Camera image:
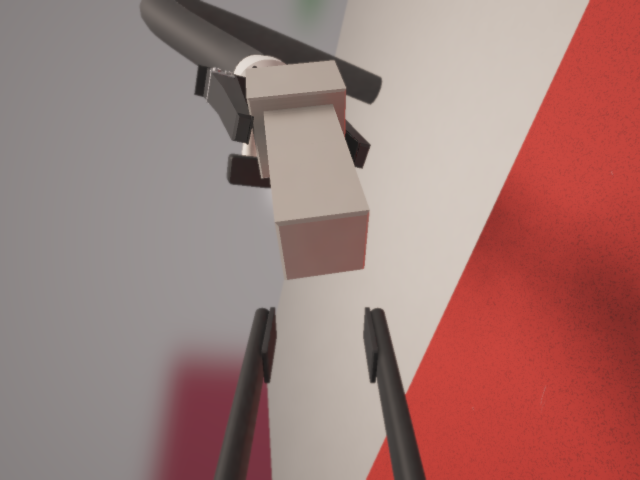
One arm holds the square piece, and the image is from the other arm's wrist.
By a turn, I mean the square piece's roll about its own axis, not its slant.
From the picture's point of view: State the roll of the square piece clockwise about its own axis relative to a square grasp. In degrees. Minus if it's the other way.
-22
